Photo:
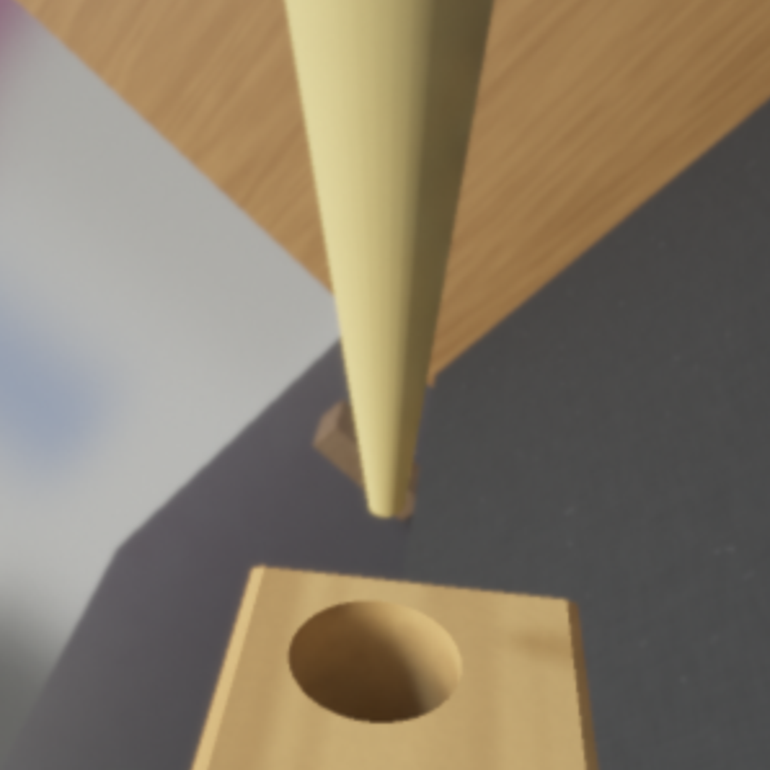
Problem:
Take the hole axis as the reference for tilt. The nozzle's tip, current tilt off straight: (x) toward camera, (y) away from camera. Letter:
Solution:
y

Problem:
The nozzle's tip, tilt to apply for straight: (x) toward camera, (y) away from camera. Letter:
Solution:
x

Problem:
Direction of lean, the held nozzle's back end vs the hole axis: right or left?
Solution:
left

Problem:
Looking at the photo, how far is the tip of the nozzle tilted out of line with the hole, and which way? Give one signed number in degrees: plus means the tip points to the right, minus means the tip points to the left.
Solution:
4°

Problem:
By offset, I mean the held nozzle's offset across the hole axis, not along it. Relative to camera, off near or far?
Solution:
Far

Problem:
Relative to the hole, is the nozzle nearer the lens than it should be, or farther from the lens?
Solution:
Farther

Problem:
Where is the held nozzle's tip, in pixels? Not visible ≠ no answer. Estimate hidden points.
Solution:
(387, 505)

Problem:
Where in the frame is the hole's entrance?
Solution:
(374, 657)

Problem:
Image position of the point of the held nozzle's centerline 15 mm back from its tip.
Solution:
(388, 296)

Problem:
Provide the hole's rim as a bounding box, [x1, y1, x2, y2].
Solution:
[288, 600, 460, 723]

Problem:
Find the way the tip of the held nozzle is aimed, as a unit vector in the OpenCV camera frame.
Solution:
[0.09, 0.73, 0.67]

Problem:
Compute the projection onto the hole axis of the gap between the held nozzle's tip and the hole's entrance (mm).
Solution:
11.1

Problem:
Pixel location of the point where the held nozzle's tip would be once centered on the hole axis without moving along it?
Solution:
(385, 535)

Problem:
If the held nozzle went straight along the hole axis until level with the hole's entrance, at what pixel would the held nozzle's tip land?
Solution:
(375, 625)
